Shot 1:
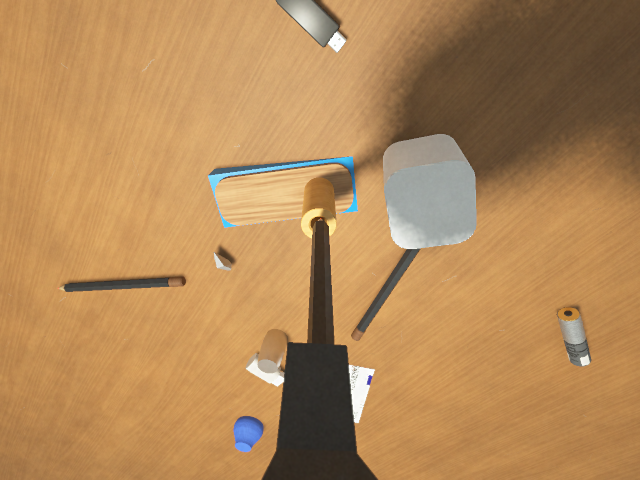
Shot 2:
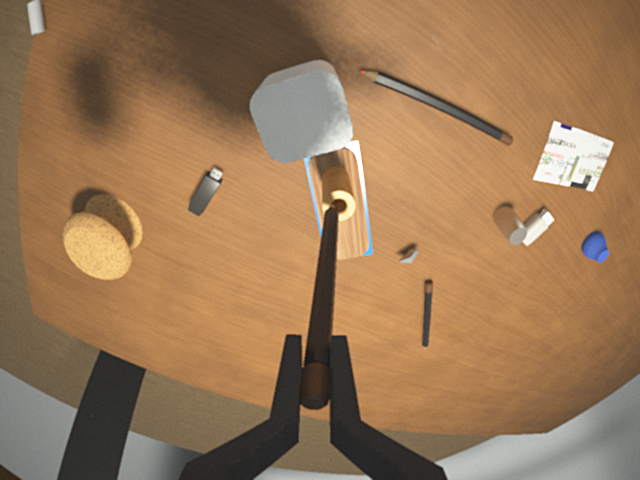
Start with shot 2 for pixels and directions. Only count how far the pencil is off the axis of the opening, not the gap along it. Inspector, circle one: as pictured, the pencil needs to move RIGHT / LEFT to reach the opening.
Right
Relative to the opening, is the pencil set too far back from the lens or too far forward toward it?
Too far forward toward the lens, 1 mm.
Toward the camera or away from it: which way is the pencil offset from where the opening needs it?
Toward
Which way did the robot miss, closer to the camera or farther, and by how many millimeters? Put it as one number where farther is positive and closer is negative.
-1 mm
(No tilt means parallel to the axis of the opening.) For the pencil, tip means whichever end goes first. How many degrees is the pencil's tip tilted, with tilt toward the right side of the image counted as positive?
4°
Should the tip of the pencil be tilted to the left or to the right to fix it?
The tip should be tilted to the left.
